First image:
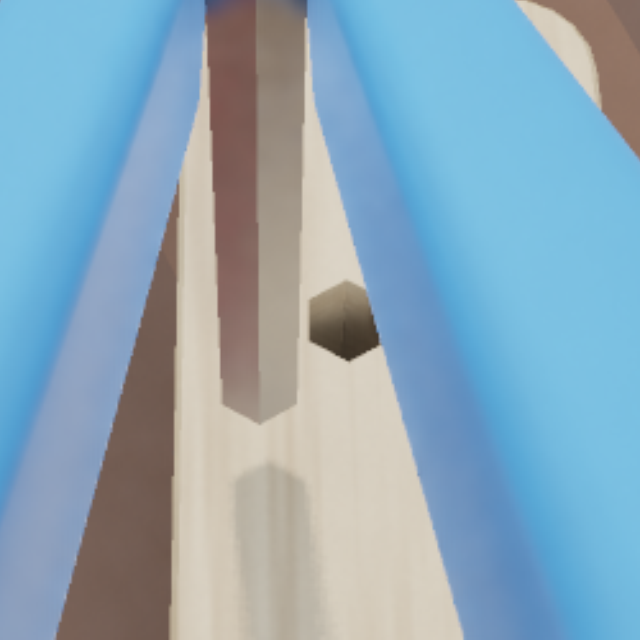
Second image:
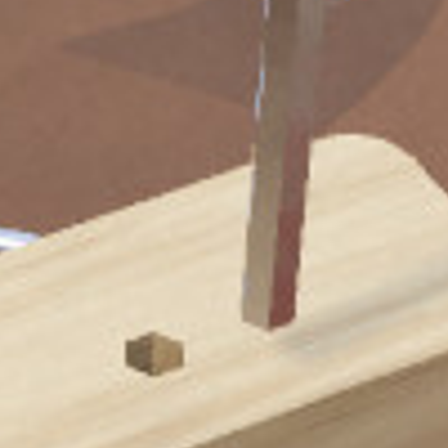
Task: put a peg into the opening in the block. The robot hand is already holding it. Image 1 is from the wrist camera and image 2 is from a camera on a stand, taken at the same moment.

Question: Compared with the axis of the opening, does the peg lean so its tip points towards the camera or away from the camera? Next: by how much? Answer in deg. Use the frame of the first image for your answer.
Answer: Away, 1°
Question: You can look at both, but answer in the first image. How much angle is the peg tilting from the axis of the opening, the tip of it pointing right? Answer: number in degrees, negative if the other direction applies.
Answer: 0
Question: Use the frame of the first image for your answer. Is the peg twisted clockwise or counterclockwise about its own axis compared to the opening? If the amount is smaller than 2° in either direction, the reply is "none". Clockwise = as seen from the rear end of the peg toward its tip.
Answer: none
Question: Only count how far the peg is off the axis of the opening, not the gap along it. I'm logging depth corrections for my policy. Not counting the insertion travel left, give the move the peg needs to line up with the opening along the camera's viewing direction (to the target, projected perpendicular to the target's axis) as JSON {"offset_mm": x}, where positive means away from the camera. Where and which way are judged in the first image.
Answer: {"offset_mm": 11.0}
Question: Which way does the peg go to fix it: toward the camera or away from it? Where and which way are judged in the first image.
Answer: Away from the camera, 11.0 mm.
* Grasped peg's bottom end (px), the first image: [259, 385]
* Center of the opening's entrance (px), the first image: [347, 320]
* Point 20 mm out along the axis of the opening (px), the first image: [355, 208]
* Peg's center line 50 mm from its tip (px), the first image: [256, 58]
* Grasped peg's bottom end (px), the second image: [267, 312]
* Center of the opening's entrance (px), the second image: [153, 354]
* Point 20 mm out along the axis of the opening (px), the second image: [160, 231]
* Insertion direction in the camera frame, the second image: [0.02, 0.70, 0.71]
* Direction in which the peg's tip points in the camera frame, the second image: [0.01, 0.70, 0.71]
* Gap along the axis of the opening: 8.9 mm
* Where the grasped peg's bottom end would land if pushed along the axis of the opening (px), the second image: [262, 366]
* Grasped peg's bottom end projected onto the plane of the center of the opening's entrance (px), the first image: [259, 430]
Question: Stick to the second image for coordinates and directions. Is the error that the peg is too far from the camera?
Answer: No
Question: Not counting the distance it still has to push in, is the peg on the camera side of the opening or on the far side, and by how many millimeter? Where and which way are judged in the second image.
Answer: On the camera side, 1.0 mm.
